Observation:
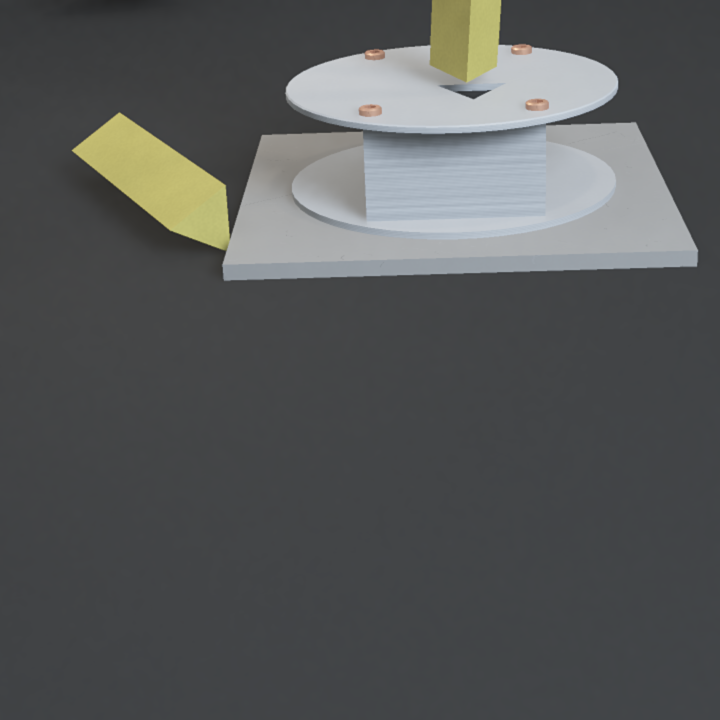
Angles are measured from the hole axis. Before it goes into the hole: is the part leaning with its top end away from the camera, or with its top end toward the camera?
toward

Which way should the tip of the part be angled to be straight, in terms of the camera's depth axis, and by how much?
Toward the camera, 2.5°

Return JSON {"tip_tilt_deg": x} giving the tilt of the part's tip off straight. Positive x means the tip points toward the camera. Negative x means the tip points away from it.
{"tip_tilt_deg": -2.5}

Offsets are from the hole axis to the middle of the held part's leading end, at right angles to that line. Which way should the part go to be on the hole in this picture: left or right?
right

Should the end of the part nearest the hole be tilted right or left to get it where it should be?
right

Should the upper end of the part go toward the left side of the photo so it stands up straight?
Yes

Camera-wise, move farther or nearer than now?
Nearer
